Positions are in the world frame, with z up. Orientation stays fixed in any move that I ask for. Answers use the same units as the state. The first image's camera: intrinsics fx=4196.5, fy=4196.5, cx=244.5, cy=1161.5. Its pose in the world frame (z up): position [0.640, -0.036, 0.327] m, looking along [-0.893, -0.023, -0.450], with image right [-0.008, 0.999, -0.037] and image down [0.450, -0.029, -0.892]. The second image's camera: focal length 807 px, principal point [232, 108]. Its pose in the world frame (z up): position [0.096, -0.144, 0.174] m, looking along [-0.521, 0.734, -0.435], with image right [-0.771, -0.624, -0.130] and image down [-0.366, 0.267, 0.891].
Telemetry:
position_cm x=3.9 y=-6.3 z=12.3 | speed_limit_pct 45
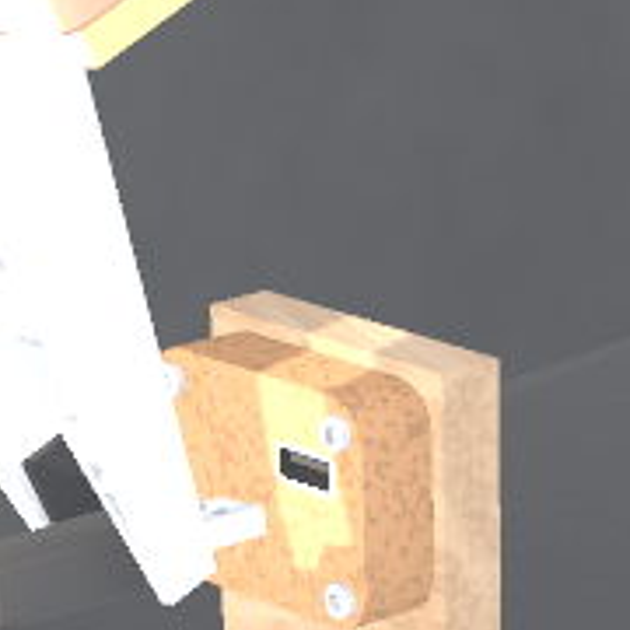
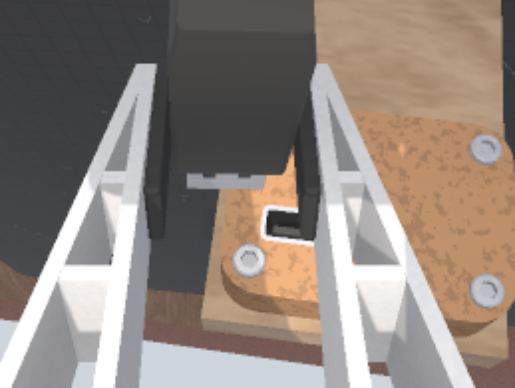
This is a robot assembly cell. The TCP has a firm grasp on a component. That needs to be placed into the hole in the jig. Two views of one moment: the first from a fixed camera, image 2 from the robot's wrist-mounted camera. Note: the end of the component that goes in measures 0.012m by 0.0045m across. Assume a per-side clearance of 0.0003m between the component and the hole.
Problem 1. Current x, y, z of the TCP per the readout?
x=3.9 y=-6.3 z=12.3

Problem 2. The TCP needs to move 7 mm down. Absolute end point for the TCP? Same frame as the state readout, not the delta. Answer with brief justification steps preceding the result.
Now at x=3.9 y=-6.3 z=12.3
Move by x=0.0 y=0.0 z=-0.7
x: 3.9 + 0.0 = 3.9
y: -6.3 + 0.0 = -6.3
z: 12.3 - 0.7 = 11.6
So: x=3.9 y=-6.3 z=11.6
